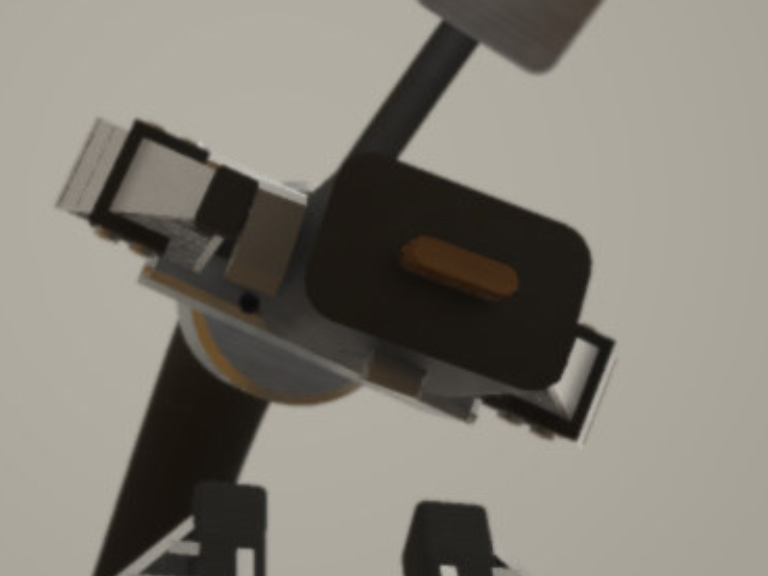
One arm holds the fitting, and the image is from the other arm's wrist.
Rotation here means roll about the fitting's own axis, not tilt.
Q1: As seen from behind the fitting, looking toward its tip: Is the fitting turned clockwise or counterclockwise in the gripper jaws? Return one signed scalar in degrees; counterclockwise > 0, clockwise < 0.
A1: -5

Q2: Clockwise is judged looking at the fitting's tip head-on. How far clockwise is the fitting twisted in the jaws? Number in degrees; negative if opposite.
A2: -5

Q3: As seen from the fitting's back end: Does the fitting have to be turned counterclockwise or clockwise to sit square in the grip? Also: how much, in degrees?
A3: counterclockwise, 5°

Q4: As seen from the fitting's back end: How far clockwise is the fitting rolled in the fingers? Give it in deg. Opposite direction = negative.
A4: +5
